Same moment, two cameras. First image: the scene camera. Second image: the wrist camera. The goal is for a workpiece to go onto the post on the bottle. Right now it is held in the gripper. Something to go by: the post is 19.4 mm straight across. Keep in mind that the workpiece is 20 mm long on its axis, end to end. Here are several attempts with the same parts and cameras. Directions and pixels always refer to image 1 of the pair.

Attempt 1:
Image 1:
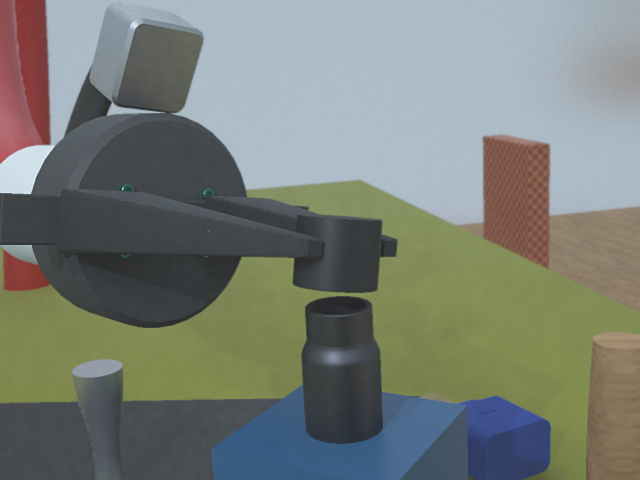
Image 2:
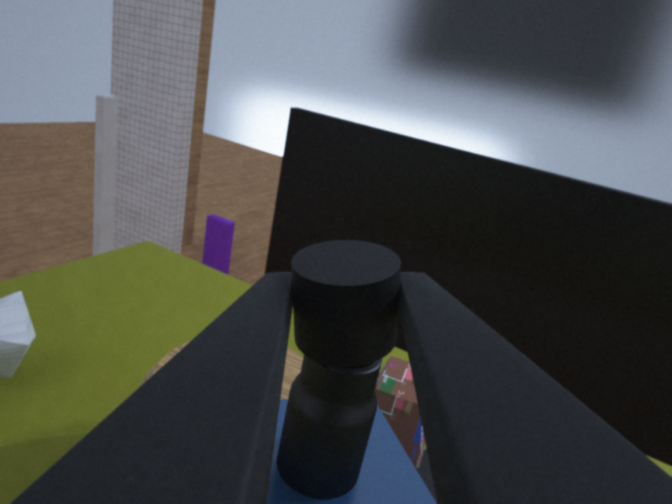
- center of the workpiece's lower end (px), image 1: (335, 287)
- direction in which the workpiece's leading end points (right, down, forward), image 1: [-0.07, 1.00, 0.06]

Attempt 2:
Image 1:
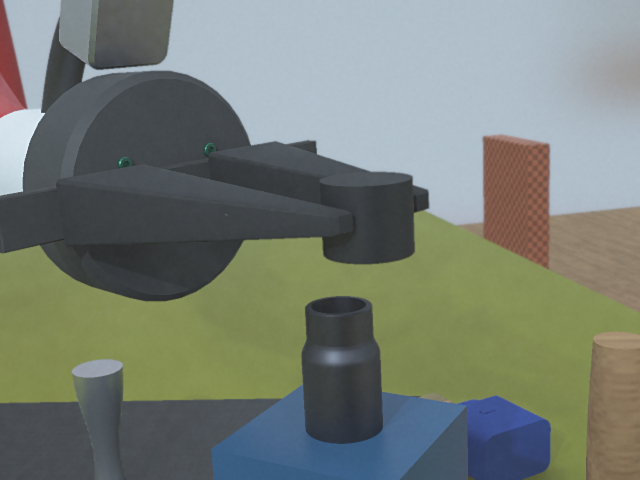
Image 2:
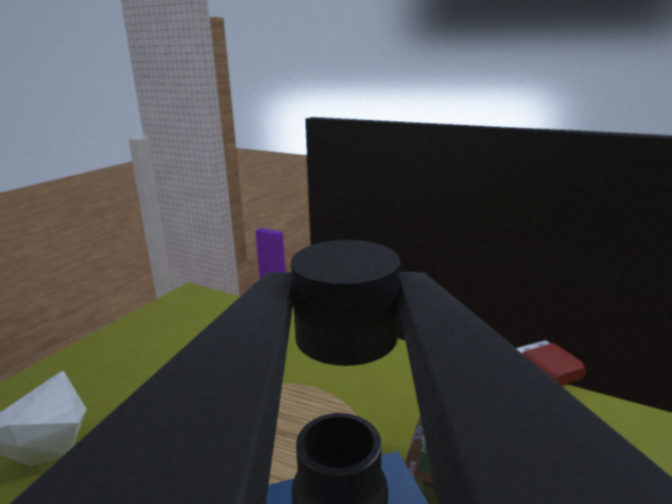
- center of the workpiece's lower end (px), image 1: (368, 253)
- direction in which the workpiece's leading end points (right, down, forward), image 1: [0.05, 0.97, 0.22]

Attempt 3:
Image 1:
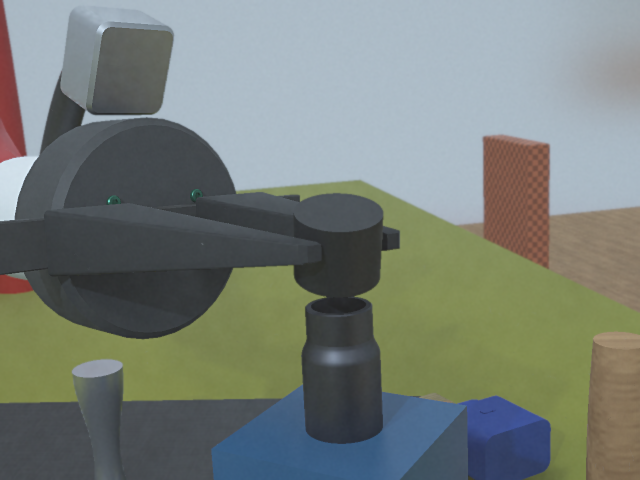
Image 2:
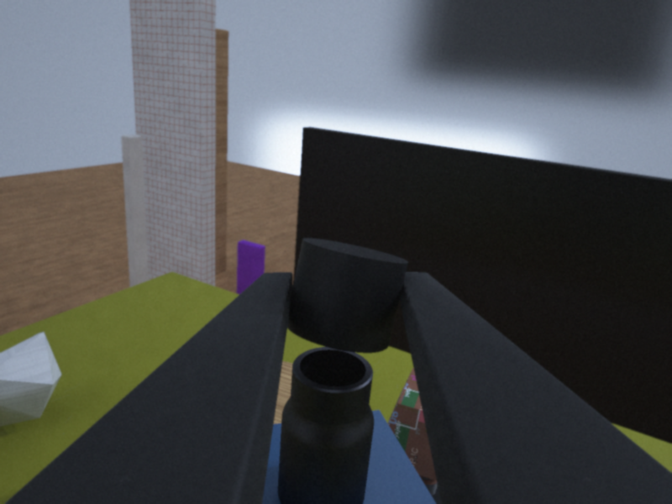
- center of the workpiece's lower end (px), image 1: (337, 275)
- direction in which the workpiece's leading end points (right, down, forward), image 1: [-0.01, 0.89, 0.46]

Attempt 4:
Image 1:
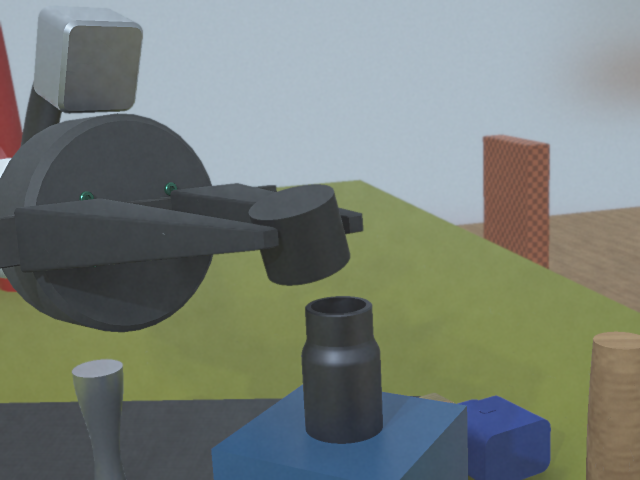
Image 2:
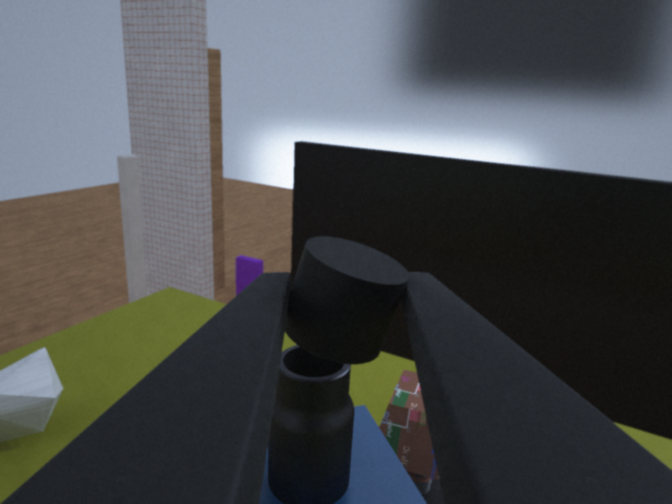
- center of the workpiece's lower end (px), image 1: (309, 265)
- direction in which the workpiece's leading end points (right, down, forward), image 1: [0.24, 0.90, 0.37]

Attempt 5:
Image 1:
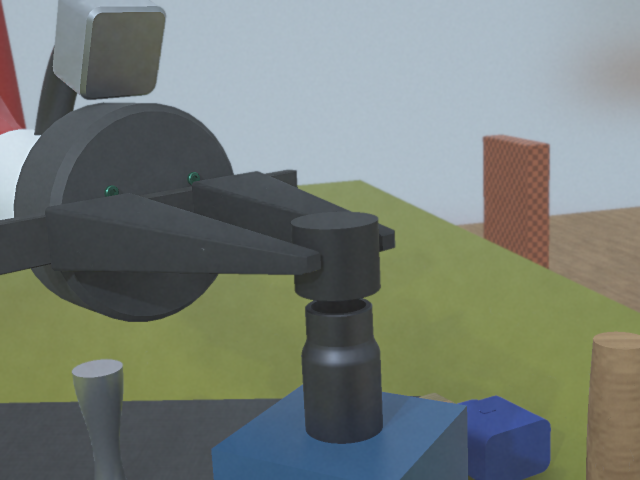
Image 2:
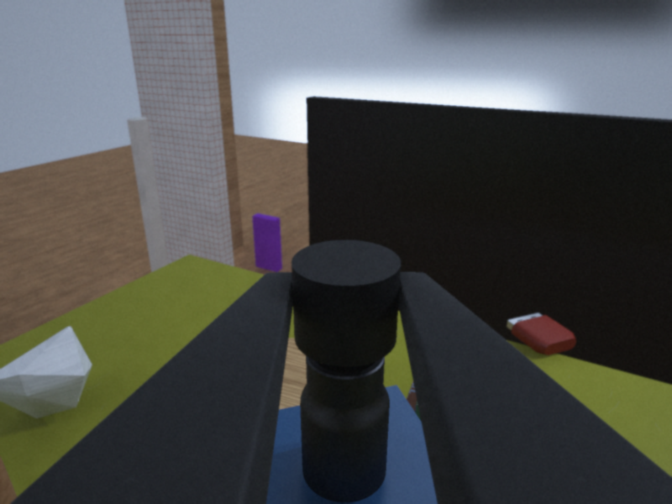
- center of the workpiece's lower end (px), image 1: (337, 289)
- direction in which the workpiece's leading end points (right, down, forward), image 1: [0.05, 0.97, 0.22]
